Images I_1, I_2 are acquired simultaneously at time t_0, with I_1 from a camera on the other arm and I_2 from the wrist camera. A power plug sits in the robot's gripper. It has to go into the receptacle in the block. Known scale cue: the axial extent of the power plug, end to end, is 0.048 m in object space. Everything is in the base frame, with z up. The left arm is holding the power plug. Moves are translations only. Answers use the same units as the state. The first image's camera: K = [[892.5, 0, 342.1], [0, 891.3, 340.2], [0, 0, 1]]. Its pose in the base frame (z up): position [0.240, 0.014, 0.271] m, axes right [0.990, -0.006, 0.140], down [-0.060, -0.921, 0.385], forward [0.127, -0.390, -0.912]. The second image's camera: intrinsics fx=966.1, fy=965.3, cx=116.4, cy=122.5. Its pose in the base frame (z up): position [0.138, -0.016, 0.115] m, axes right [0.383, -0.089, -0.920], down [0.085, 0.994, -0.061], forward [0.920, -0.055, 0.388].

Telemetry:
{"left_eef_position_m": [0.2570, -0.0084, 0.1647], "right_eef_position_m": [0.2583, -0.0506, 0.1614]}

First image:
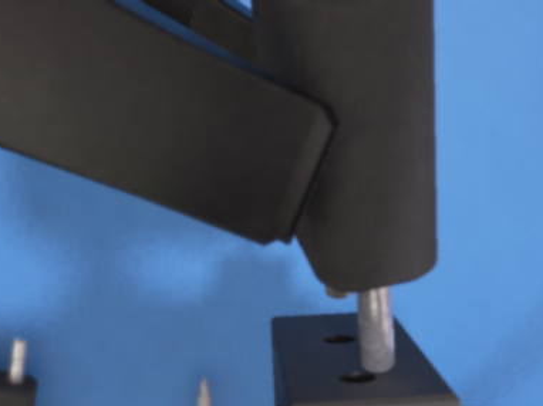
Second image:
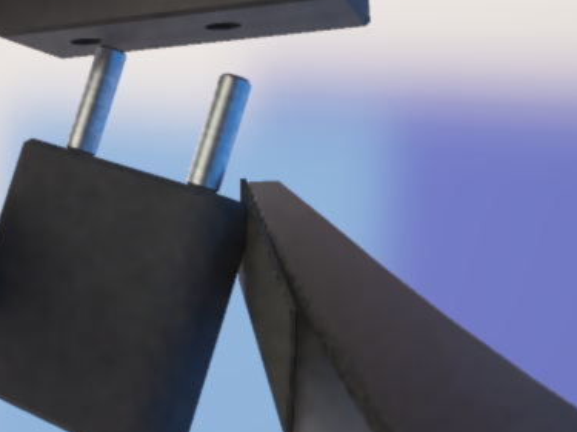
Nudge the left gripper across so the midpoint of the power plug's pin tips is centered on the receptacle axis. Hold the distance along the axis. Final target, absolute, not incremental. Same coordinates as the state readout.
[0.2552, -0.0081, 0.1666]
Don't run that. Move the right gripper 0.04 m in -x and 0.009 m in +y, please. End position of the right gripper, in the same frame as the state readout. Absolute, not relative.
[0.2183, -0.0416, 0.1614]
